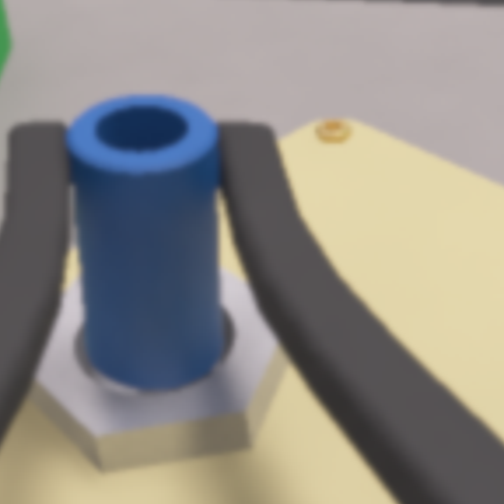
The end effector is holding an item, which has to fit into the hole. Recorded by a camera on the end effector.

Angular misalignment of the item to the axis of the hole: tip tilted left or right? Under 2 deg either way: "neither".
left
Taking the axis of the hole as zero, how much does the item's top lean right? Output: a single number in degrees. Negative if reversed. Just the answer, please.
5
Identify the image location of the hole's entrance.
(153, 336)
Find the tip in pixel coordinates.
(153, 341)
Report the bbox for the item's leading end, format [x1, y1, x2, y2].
[85, 298, 222, 390]
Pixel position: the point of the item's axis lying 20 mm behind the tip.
(145, 204)
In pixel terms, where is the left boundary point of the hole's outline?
(73, 349)
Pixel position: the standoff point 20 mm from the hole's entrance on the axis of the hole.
(130, 202)
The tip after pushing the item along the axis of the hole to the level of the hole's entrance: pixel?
(154, 347)
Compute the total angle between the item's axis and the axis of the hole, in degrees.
5
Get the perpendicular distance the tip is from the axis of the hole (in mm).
2.1
